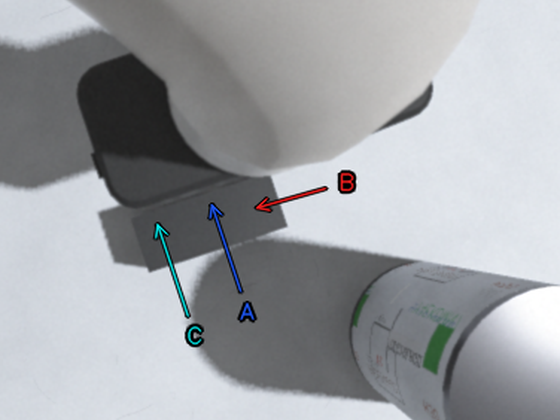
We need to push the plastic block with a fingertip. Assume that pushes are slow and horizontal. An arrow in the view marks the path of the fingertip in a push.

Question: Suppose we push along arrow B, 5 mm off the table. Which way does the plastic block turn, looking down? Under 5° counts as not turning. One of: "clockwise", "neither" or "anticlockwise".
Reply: neither
